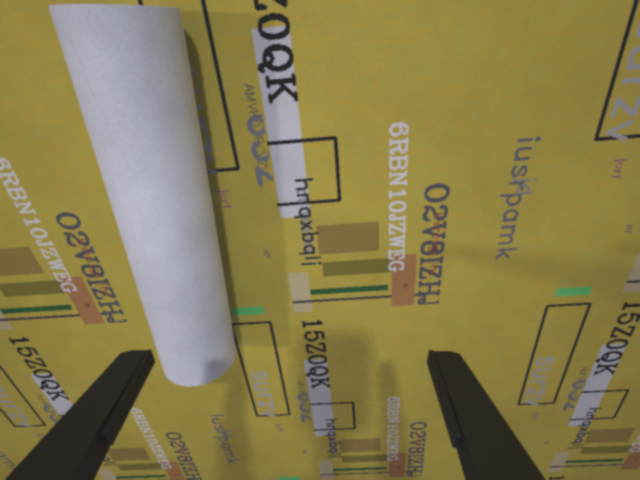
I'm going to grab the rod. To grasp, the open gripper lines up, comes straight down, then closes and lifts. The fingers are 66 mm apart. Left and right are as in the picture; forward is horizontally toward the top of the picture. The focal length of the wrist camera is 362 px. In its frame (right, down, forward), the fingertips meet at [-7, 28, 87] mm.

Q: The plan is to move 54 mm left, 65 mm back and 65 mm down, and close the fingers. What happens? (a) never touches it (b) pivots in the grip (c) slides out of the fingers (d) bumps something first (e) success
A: e

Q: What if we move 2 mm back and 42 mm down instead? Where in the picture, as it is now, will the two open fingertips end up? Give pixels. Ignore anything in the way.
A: [206, 264] and [397, 263]

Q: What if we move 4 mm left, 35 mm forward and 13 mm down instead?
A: [123, 198] and [417, 197]

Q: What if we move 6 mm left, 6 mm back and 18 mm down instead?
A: [161, 321] and [387, 321]
